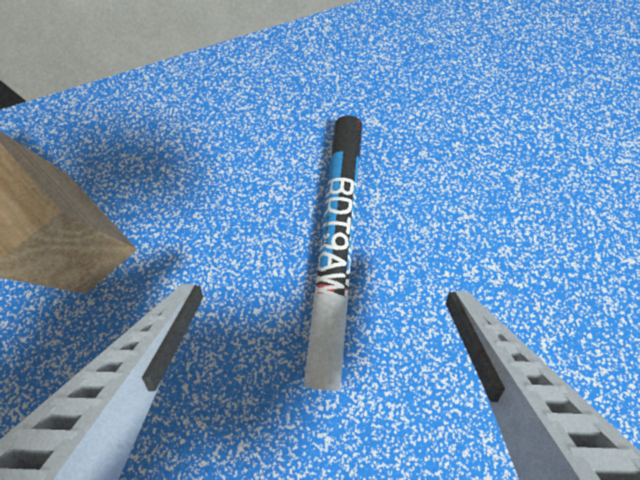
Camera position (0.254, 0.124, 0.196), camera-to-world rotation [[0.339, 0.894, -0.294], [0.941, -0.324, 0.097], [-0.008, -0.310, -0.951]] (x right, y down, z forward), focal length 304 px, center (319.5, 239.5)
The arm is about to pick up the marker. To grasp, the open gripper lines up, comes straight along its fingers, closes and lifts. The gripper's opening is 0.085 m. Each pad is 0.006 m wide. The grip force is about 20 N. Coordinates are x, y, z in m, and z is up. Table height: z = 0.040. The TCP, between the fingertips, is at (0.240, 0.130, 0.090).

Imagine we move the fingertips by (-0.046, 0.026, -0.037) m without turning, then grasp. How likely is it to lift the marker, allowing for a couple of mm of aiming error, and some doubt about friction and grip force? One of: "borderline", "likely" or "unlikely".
borderline

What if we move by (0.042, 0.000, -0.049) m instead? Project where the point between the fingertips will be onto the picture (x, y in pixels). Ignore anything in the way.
(354, 394)
